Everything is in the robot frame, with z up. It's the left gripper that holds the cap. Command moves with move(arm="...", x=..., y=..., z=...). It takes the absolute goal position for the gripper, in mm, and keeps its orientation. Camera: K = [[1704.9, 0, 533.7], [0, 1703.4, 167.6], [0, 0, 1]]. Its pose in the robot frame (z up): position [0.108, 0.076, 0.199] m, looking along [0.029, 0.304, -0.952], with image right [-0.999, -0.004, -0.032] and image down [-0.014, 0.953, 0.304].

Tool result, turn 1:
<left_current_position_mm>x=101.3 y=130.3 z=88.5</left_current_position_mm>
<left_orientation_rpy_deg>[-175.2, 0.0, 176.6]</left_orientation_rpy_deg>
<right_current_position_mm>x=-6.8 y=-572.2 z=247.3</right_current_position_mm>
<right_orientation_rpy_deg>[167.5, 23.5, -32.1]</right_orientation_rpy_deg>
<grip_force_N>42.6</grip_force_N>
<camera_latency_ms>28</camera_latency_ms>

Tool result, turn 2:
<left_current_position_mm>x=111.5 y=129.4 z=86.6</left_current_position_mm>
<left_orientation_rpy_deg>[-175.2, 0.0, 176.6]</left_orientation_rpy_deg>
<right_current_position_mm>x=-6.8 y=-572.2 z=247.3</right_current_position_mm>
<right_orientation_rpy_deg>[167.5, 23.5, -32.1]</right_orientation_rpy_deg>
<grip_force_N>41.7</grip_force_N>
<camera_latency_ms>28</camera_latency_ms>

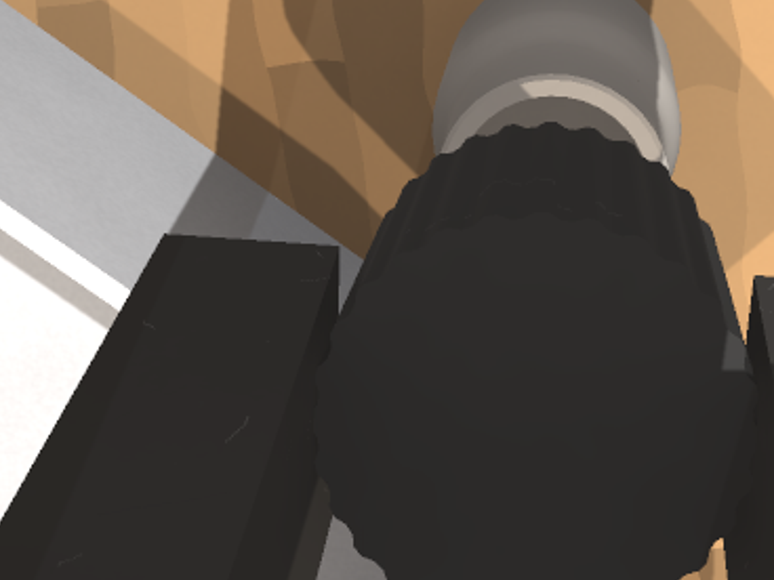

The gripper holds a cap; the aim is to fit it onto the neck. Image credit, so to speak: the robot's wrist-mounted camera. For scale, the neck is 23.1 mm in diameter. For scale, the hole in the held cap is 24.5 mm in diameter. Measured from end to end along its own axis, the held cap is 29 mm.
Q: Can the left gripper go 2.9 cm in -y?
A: move(arm="left", x=111.5, y=100.4, z=86.6)
